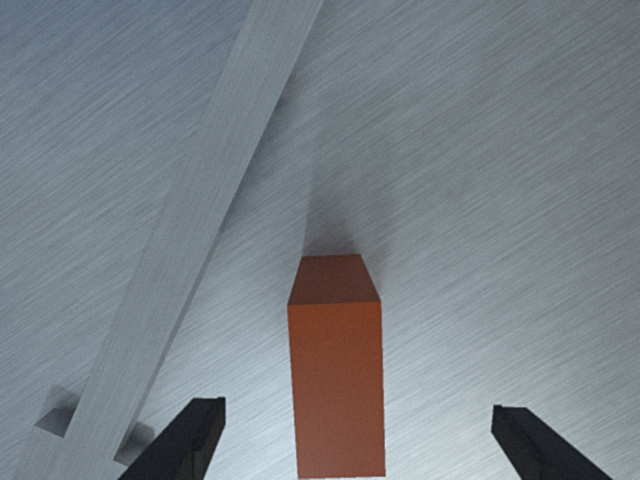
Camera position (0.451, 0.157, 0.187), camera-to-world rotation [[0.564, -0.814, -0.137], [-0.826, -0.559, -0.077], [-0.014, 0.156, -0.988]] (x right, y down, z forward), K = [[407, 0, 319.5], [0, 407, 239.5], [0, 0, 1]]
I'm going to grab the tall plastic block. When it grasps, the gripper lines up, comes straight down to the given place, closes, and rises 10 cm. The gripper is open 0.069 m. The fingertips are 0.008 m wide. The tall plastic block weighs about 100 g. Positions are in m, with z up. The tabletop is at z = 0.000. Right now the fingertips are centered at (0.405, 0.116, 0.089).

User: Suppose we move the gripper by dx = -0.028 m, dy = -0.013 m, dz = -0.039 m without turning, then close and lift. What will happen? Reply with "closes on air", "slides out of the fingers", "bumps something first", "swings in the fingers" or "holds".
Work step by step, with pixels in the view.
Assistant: Open fingertips: (242, 424) and (429, 430)
Their height above the table: 0.050 m
Way in: clear.
The fingers overlap it by 0.023 m from their tips.
Width at the pads: 0.027 m
Once gripped, the pads press on it head-on.
Weight: about 100 g
Center of mass: (335, 344), 0.027 m horizontally from the middle of where it's gripped
The pads can hold that.
Answer: holds

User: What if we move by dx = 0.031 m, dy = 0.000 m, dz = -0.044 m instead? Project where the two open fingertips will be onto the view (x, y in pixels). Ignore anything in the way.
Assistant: (302, 273) and (496, 278)

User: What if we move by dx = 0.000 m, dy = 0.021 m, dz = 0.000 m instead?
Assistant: (156, 366) and (425, 373)
